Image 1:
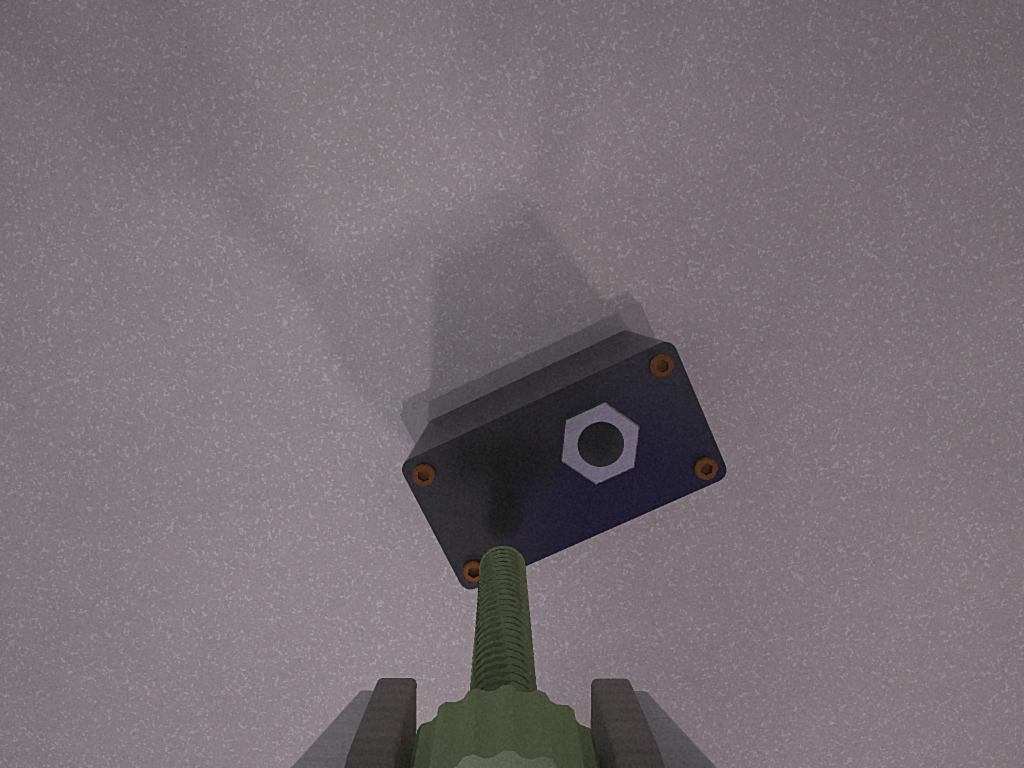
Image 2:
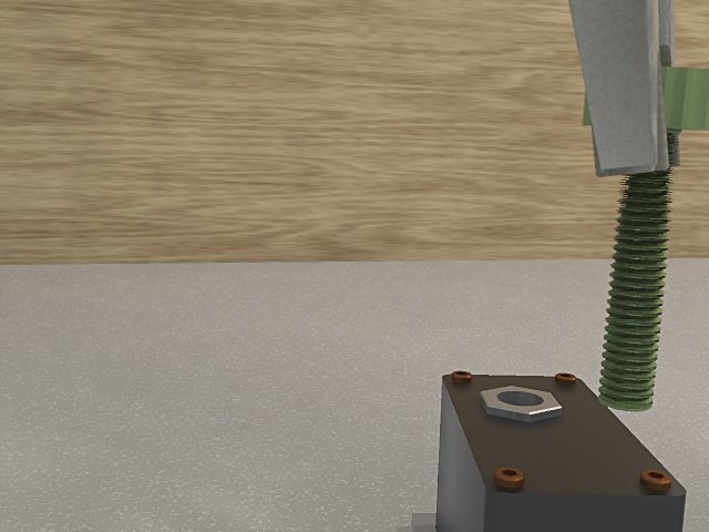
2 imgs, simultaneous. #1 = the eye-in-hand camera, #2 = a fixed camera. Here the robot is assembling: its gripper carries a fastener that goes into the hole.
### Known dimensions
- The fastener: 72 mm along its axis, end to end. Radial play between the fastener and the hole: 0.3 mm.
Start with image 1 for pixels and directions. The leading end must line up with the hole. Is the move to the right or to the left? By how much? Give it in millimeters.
Right, 31.9 mm
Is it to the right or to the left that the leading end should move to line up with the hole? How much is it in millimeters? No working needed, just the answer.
Right, 31.9 mm
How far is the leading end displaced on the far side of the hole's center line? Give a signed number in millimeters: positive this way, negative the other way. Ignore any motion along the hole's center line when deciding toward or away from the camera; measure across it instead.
22.3
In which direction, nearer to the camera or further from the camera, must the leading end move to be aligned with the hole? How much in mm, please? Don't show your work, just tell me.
Nearer, 22.3 mm
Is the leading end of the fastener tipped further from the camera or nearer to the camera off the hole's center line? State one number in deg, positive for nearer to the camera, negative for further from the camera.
1.0
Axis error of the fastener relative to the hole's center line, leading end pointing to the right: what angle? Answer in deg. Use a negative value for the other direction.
-0.3
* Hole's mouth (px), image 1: (600, 444)
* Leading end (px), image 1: (502, 566)
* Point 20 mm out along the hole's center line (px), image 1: (615, 467)
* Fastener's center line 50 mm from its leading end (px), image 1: (503, 717)
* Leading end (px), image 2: (624, 403)
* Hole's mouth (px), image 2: (520, 398)
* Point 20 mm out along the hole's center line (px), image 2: (524, 325)
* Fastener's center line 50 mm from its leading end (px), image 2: (647, 177)
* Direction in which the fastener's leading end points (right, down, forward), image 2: [-0.04, 0.99, 0.16]
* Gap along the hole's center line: 11.5 mm
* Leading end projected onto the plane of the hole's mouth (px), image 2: (620, 452)
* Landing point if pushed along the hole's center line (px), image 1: (503, 545)
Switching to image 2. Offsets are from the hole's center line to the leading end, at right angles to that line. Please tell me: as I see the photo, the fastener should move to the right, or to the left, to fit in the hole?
To the left
